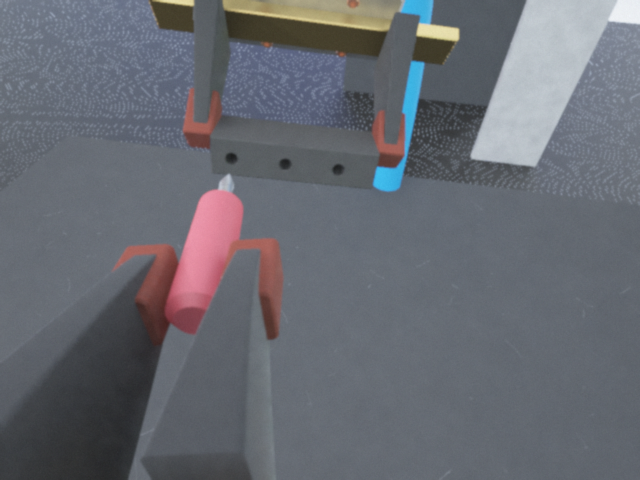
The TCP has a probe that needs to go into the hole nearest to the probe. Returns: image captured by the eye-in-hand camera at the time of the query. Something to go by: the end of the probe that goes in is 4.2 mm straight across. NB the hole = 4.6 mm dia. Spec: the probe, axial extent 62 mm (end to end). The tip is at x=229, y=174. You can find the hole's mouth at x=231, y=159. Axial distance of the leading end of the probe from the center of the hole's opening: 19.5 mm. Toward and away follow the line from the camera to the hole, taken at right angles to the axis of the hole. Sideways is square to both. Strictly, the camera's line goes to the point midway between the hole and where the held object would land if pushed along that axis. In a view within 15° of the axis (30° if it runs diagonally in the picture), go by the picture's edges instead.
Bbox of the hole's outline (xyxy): [225, 153, 237, 164]
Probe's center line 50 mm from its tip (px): x=203, y=280
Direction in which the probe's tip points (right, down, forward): [-0.06, -0.60, 0.80]
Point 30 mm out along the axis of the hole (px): x=215, y=198
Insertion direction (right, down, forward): [-0.01, -0.57, 0.82]
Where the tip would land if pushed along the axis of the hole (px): x=238, y=151
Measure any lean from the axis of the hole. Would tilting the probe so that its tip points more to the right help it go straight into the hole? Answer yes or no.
yes
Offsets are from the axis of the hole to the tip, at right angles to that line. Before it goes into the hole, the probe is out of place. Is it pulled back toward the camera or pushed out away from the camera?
Pulled back
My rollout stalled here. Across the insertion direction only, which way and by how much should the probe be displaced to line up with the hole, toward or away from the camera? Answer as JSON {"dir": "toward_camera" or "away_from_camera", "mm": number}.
{"dir": "away_from_camera", "mm": 4}
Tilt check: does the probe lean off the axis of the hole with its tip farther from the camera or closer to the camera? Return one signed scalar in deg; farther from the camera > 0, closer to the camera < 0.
-1
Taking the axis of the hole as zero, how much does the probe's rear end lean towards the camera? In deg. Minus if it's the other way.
-1
